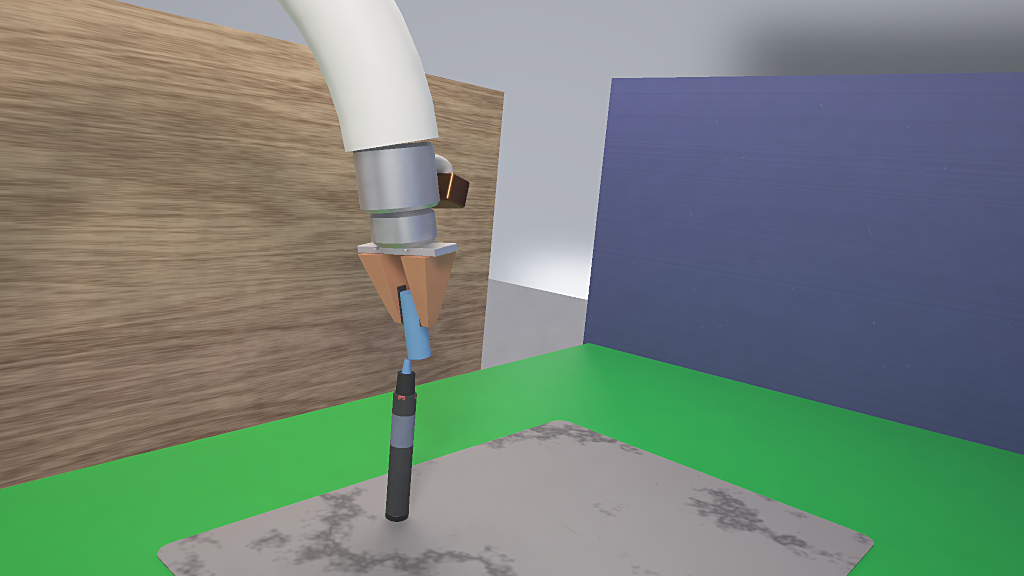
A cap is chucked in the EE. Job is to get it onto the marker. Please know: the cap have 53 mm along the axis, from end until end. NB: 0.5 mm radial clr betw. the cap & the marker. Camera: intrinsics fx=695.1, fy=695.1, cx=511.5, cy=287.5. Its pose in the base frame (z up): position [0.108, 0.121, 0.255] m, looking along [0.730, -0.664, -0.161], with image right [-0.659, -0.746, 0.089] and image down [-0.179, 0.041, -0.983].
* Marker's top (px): (407, 359)
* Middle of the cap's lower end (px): (419, 356)
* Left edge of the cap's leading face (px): (407, 357)
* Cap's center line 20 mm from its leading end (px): (416, 332)
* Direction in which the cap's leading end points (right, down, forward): [0.09, 0.97, 0.21]
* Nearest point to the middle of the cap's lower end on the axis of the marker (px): (407, 356)
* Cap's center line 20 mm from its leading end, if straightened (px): (421, 331)
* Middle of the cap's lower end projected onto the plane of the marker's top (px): (419, 358)

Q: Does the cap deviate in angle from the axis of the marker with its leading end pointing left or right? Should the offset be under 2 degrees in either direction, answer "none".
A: Right

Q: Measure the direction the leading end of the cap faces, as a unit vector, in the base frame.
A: [-0.08, -0.17, -0.98]

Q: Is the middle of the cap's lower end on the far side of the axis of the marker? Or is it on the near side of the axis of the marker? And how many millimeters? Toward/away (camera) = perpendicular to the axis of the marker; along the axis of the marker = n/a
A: Hard to tell from this view: somewhere between 7 mm to the near side and 5 mm to the far side. A closer look or another angle would help.

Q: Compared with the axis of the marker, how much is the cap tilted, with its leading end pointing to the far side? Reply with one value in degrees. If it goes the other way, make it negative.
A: 2

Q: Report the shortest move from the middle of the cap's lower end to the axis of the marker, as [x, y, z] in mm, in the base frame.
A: [2.2, 9.9, 0.0]

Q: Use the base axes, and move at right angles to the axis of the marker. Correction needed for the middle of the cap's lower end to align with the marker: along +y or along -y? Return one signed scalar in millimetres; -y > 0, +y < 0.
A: -10

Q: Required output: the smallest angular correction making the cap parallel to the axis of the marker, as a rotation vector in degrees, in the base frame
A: [10, -4, 0]
